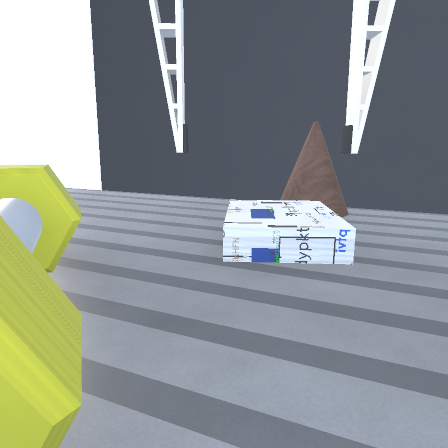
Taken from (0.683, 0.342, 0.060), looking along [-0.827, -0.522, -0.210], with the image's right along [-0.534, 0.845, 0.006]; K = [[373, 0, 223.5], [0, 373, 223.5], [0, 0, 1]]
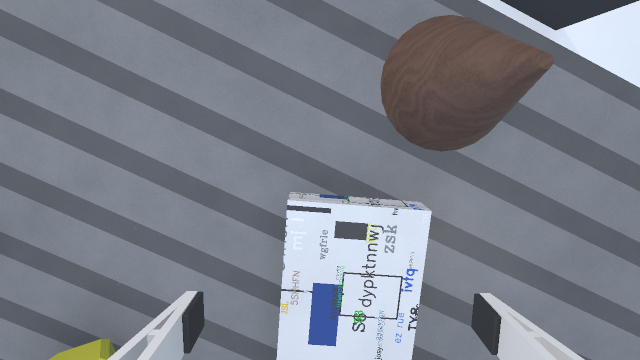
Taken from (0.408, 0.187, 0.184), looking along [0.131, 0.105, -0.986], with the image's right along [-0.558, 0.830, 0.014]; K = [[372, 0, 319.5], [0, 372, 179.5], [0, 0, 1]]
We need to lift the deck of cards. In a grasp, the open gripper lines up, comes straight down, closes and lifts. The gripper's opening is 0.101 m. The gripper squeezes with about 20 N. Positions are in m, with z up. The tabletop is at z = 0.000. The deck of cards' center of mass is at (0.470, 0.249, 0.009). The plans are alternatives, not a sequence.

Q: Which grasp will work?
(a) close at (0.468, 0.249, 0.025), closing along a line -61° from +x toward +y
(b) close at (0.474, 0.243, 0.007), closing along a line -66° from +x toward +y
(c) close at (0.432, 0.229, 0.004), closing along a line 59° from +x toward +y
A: (b)

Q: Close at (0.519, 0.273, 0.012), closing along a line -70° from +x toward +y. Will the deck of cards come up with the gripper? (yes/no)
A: no

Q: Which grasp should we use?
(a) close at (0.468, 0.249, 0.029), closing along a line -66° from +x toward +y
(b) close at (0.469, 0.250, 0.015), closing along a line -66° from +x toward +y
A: (b)
